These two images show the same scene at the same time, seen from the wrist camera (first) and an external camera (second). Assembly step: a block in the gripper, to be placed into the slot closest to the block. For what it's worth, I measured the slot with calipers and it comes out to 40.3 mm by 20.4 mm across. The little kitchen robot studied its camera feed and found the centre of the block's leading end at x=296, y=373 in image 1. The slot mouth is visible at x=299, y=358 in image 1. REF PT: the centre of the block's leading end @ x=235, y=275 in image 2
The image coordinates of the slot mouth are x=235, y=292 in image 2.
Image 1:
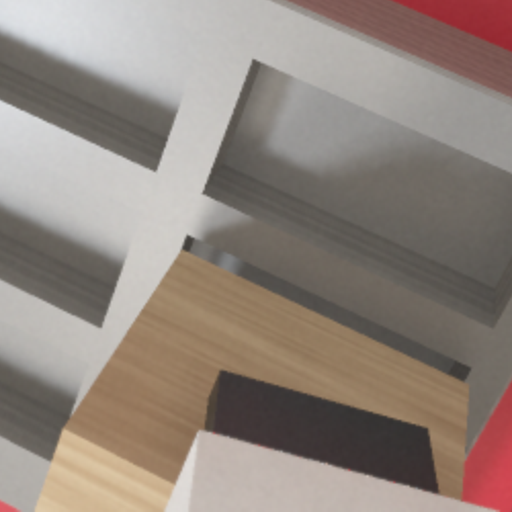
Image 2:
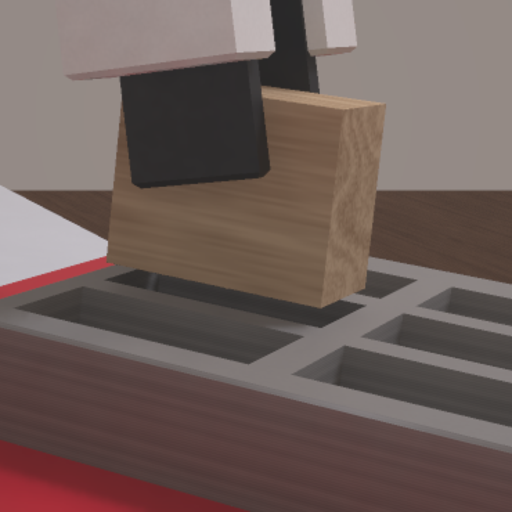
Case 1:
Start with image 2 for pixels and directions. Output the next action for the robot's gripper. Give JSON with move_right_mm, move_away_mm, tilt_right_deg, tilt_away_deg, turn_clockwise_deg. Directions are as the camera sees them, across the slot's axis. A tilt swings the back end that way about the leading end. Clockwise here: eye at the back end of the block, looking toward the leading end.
{"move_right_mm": 0.3, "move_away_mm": 0.1, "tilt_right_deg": 0, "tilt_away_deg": 0, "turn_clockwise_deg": 0}
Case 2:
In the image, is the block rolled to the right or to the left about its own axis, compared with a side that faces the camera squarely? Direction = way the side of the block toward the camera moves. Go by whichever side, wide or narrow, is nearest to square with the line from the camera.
left
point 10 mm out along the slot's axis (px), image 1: x=281, y=410
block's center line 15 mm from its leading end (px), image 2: x=244, y=188
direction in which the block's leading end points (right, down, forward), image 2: [-0.10, 0.99, 0.11]
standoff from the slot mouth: 3 mm
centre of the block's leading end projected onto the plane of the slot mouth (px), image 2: x=233, y=292
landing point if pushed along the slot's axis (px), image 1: x=301, y=358
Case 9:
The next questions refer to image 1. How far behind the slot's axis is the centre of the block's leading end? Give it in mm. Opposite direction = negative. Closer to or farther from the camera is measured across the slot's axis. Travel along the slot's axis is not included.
0
